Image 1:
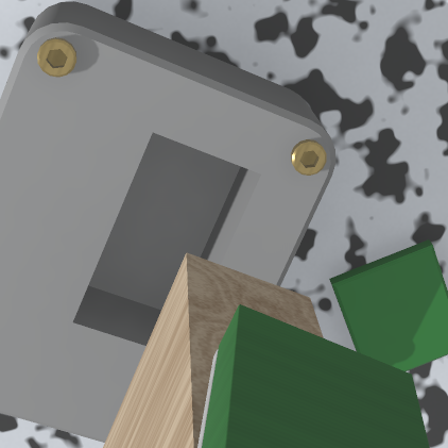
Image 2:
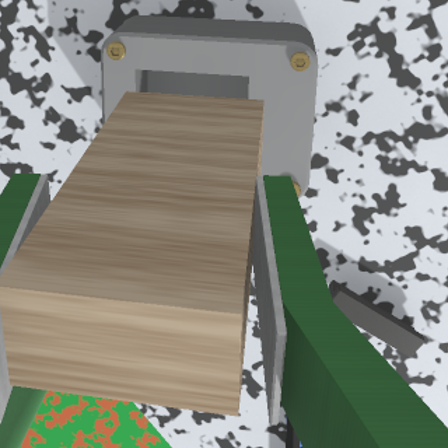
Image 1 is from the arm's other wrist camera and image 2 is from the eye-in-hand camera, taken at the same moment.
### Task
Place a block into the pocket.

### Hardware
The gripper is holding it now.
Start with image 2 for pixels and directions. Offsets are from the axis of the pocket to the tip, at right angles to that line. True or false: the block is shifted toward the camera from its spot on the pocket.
True

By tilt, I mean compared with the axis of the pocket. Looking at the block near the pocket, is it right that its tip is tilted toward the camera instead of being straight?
Yes

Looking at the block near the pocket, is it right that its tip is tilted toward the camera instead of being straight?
Yes

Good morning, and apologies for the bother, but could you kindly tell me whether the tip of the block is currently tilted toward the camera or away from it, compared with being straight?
Toward

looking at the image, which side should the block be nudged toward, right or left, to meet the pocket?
left

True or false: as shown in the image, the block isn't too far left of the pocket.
True
